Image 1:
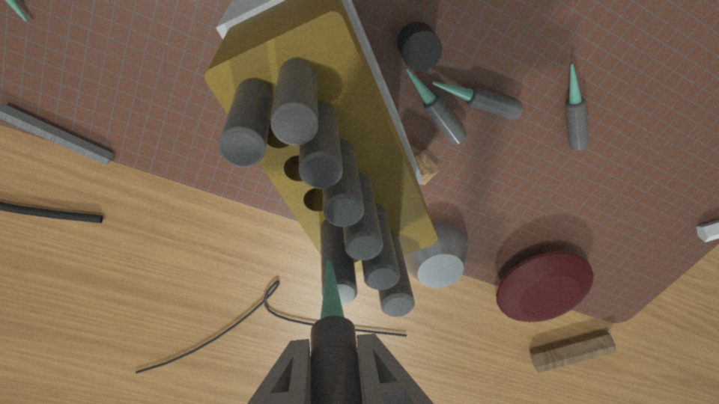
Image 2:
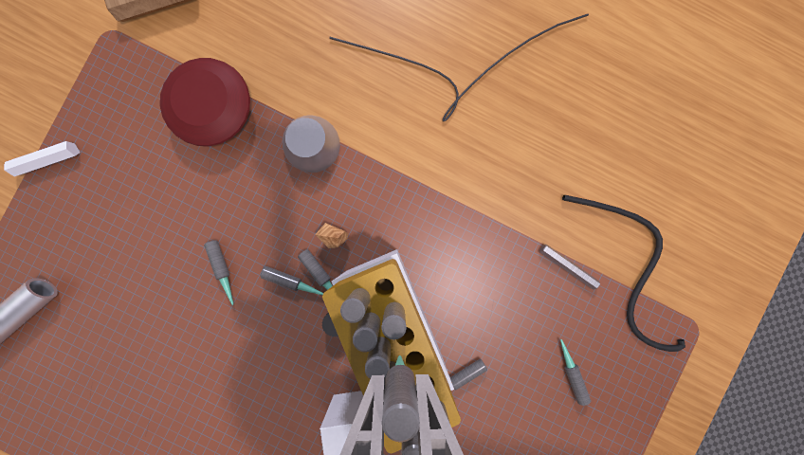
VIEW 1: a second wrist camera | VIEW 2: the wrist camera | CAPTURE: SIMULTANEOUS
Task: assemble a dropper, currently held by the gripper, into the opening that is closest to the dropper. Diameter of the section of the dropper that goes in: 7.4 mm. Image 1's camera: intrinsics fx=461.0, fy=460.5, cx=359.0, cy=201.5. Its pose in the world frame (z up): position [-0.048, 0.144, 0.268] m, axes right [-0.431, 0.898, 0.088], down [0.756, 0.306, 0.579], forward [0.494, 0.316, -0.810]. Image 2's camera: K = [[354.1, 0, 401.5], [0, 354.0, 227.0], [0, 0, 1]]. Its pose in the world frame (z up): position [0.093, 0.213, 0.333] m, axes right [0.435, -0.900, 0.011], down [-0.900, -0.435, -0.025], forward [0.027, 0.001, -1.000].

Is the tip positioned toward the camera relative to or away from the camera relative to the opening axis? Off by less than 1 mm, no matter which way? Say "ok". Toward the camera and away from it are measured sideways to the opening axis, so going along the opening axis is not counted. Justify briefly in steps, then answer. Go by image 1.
Image 1: tip at [329, 262], opening at [318, 199]
Image 2: tip at [399, 356], opening at [404, 336]
Let g be the gap along the axis, d the offset away from image 1's camera, and s the offset to the right in image 1
s ≈ 3.1 mm
In image 1 it looks 19.5 mm out along the axis: 0.58 g + 0.82 d - 0.01 s = 19.5
In image 2 it looks 9.3 mm out along the axis: 0.27 g - 0.96 d - 0.08 s = 9.3
Solving: g = 34.2 mm, d = -0.3 mm
=> ok
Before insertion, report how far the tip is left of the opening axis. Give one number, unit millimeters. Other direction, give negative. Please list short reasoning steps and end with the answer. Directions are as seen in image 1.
Tip at [329, 262], opening at [318, 199]
Gap along the axis ≈ 34.4 mm
Pushed straight in, it lands at [326, 198]
Its miss has a component of 8.2 px right
Scale that way ≈ 2.69 px/mm
Offset = 8.2 / 2.69 = 3.0 mm
=> -3.0
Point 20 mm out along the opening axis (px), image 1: [318, 233]
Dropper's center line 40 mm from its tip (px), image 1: [335, 375]
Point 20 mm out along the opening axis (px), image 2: [405, 347]
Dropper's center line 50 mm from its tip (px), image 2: [400, 407]
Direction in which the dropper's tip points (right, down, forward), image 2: [-0.01, 0.02, 1.00]
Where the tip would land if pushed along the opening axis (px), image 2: [399, 336]
